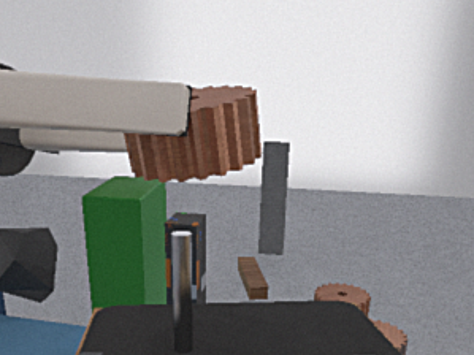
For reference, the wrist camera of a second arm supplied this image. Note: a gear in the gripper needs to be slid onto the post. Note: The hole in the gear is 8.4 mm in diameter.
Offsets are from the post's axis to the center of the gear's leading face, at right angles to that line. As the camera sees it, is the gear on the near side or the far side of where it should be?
the far side
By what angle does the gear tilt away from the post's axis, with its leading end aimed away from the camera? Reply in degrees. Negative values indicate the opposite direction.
10
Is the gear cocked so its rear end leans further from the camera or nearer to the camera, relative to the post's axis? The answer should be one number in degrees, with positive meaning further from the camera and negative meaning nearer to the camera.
-10
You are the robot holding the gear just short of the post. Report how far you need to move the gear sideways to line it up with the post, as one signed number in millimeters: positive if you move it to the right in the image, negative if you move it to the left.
-6 mm
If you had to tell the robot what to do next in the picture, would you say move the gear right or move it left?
I'd say move it left.
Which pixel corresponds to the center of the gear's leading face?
[196, 160]
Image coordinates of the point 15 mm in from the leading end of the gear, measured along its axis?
[190, 120]
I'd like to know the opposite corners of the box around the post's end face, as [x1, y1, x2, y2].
[171, 231, 191, 235]
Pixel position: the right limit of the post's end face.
[191, 233]
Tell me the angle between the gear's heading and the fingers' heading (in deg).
86 deg
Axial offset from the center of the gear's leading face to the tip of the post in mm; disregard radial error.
22 mm
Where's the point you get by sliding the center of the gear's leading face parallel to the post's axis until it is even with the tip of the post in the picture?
[197, 219]
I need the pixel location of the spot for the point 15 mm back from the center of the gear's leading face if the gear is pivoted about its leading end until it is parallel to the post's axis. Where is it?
[196, 119]
